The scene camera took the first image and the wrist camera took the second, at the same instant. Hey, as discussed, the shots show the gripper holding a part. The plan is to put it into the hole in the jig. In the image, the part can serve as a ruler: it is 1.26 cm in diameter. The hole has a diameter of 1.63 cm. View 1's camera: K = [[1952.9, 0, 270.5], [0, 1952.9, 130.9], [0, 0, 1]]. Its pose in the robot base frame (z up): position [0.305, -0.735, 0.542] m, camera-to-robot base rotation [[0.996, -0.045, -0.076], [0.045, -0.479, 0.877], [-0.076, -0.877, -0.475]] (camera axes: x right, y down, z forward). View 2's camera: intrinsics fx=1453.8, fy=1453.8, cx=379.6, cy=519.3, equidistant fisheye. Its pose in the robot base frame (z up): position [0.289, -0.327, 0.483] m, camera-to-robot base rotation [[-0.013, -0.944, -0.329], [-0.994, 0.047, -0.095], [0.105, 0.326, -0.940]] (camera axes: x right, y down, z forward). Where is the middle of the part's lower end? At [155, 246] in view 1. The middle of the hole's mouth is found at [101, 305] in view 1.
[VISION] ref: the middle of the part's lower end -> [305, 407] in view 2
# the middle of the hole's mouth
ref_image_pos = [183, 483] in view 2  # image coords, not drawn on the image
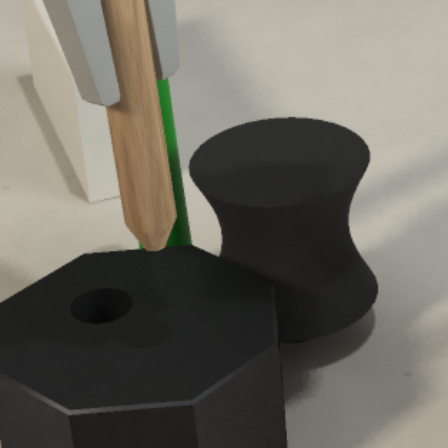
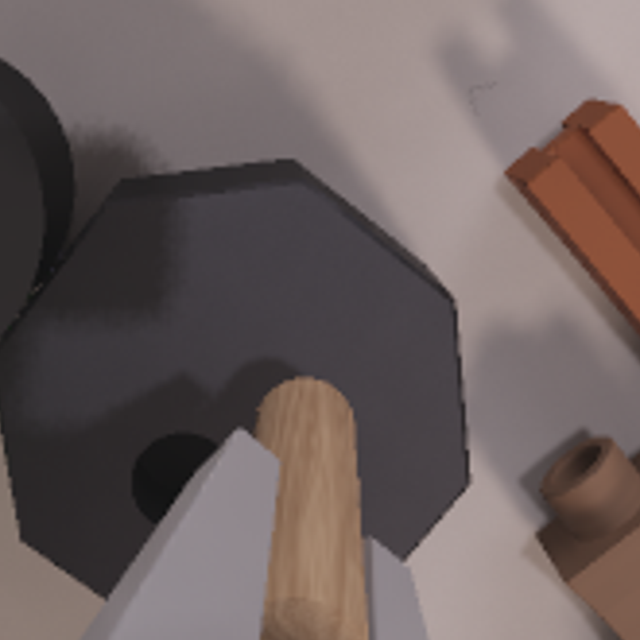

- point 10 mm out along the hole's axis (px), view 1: [96, 272]
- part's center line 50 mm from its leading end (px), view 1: [124, 55]
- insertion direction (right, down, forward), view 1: [0.08, 0.88, 0.48]
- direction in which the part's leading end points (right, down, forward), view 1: [0.11, 0.90, 0.41]
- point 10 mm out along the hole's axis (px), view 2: [181, 503]
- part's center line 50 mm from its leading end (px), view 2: [300, 554]
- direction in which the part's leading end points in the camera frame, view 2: [-0.04, -0.37, 0.93]
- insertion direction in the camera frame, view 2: [-0.10, -0.33, 0.94]
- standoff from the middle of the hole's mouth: 28 mm
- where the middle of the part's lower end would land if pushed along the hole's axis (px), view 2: [295, 360]
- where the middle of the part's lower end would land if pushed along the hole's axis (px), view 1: [166, 343]
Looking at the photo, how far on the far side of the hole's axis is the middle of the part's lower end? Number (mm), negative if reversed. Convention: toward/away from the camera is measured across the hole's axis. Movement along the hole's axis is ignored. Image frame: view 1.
-21
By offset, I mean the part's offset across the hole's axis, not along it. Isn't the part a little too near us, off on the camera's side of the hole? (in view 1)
Yes
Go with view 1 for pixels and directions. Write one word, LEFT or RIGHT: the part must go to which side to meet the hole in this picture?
LEFT
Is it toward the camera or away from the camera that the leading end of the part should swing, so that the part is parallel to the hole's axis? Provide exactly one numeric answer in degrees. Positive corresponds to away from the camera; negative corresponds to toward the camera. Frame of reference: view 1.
+4
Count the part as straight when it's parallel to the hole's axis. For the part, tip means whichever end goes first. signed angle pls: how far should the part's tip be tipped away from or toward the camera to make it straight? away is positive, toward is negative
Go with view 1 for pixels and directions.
+4°
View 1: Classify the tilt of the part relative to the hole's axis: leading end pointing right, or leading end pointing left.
right
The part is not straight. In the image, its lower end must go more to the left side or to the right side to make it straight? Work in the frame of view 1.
left
